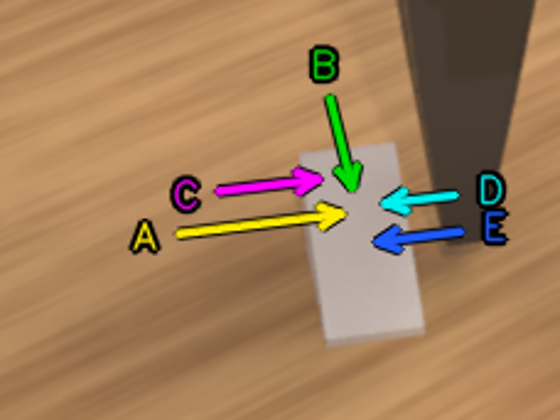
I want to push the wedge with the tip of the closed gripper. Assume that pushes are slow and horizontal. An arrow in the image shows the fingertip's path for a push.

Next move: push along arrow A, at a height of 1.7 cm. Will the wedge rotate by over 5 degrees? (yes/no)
yes
